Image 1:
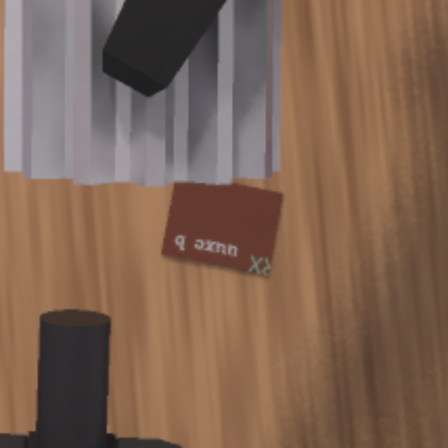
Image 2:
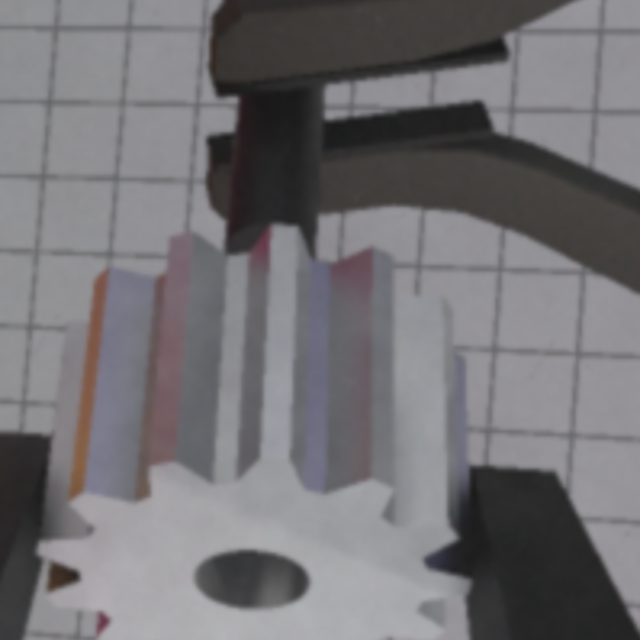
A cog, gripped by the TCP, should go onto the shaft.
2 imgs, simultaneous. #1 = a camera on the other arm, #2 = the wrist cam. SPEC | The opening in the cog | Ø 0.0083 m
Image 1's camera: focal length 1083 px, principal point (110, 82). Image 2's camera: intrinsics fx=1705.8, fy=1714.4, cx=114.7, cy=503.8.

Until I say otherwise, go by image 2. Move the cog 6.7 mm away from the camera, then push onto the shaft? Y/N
Yes. It's already straight, so go ahead.
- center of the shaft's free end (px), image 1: (75, 317)
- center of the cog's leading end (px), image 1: (140, 168)
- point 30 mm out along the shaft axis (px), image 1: (84, 48)
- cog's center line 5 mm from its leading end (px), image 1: (141, 123)
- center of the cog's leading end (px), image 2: (262, 360)
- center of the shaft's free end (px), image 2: (269, 257)
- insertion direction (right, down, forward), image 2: [0.11, -0.82, 0.56]
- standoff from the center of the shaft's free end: 17.0 mm
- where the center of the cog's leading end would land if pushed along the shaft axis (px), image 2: (274, 201)
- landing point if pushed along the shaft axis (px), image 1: (135, 319)

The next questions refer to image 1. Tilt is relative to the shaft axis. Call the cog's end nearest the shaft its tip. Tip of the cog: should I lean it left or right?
Left.
